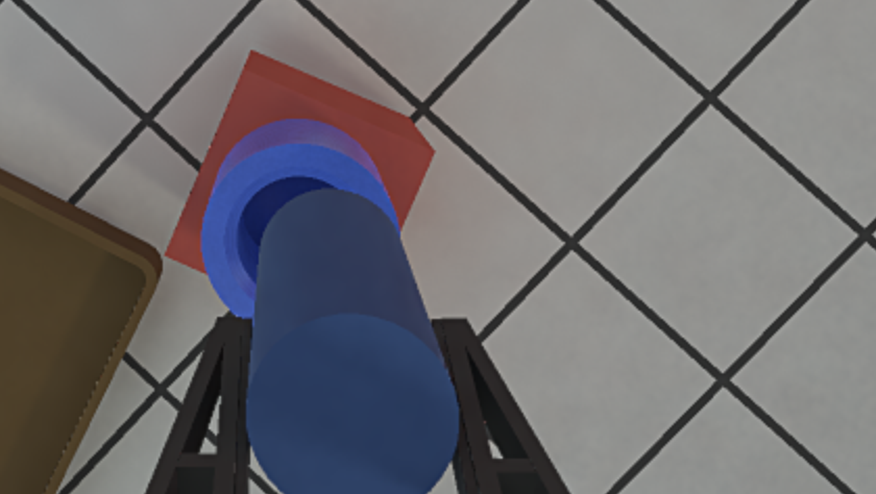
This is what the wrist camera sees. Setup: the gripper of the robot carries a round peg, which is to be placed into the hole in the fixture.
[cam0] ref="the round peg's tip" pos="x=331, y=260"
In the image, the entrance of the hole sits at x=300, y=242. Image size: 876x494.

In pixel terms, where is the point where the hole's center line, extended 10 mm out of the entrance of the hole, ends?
x=300, y=256
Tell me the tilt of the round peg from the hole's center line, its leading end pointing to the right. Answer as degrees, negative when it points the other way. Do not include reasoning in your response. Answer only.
0
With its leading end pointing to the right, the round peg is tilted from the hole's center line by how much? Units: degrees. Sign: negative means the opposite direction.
0
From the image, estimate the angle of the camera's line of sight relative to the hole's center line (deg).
13°
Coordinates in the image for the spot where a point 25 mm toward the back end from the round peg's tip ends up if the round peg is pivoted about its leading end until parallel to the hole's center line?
x=338, y=307
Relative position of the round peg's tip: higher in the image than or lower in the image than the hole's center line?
higher
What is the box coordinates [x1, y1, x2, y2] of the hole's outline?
[235, 178, 364, 306]
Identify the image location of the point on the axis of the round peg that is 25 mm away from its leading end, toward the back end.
x=338, y=313
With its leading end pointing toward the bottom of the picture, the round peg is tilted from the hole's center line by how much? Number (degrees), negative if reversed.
-2
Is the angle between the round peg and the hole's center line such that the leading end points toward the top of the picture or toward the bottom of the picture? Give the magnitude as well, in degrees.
up, 2°
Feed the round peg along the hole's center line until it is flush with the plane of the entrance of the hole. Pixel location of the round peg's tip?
x=325, y=224
